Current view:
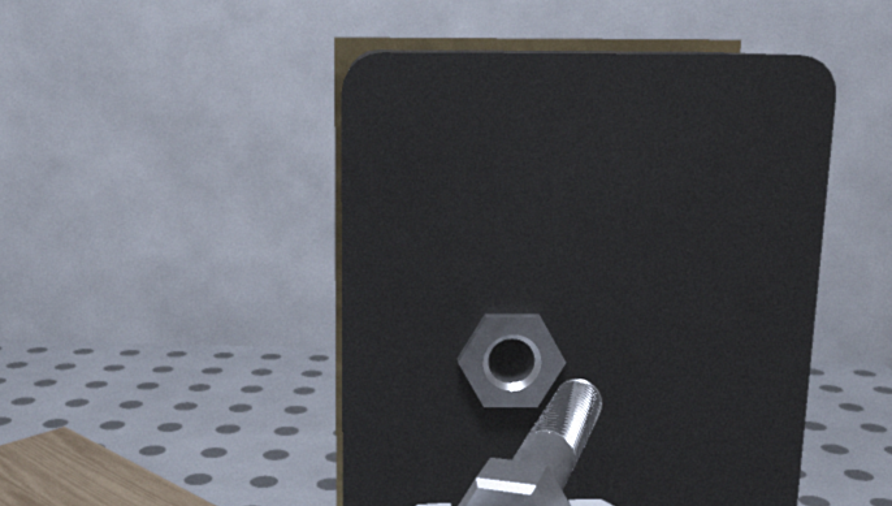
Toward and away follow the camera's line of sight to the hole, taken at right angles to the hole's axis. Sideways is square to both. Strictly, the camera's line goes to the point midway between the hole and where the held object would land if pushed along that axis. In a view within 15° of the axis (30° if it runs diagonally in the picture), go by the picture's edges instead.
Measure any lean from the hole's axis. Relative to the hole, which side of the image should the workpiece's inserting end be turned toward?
Left
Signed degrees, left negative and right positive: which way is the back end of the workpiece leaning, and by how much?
-18.4°
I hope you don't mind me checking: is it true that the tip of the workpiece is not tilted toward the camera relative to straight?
Yes
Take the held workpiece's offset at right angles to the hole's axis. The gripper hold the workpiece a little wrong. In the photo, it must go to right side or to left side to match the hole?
Left side
